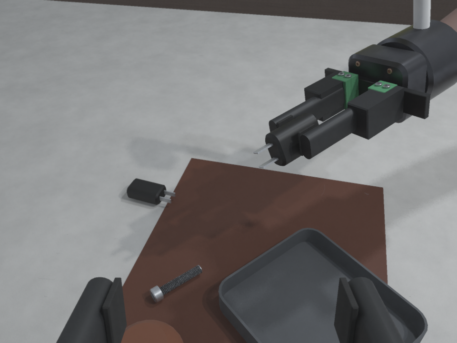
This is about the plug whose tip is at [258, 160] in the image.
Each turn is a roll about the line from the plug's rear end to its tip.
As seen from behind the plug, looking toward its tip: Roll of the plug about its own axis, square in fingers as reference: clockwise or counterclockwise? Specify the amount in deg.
20° clockwise
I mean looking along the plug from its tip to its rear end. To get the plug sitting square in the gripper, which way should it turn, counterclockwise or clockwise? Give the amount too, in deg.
20° clockwise
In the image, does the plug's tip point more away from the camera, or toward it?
toward
